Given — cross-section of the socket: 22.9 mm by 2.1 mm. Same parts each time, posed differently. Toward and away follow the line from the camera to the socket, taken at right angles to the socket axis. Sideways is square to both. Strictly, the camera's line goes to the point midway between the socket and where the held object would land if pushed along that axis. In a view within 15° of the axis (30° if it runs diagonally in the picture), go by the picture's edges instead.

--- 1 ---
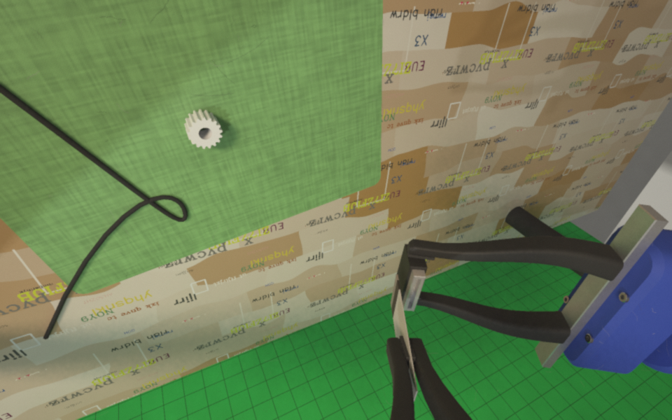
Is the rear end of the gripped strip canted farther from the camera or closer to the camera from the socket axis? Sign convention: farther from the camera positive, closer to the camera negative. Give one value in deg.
-0.1
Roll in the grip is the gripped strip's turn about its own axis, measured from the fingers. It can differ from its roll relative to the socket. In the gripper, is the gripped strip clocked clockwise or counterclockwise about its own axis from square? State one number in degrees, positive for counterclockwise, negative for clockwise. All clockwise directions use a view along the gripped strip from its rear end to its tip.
-0.4
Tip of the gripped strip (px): (394, 289)
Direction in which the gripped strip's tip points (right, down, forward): [0.02, -0.57, 0.82]

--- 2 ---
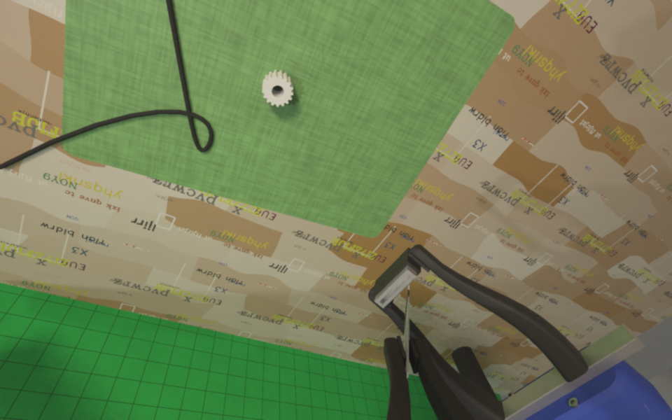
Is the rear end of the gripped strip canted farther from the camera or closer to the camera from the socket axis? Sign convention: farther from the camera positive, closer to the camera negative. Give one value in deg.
1.3
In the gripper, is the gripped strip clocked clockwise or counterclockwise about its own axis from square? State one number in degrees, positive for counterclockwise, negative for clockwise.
0.7
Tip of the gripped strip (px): (406, 302)
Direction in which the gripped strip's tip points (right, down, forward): [0.20, -0.33, 0.92]

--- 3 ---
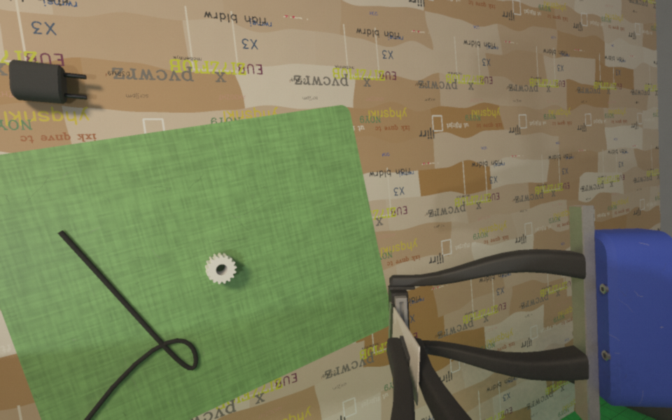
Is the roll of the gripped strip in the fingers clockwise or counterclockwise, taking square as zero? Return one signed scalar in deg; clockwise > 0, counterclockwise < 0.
0.5
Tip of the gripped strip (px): (389, 321)
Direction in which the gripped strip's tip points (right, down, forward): [-0.02, -0.02, 1.00]

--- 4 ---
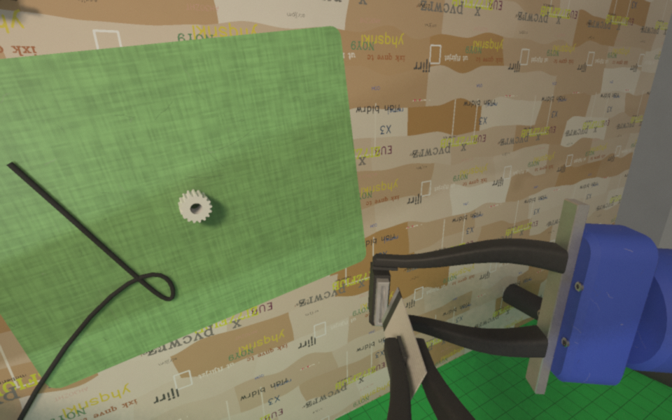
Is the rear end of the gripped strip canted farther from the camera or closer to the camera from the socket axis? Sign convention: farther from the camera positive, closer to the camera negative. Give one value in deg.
1.8
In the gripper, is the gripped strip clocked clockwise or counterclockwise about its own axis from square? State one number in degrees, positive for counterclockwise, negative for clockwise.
-19.0
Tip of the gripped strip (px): (390, 303)
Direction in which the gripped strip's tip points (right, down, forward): [0.00, -0.31, 0.95]
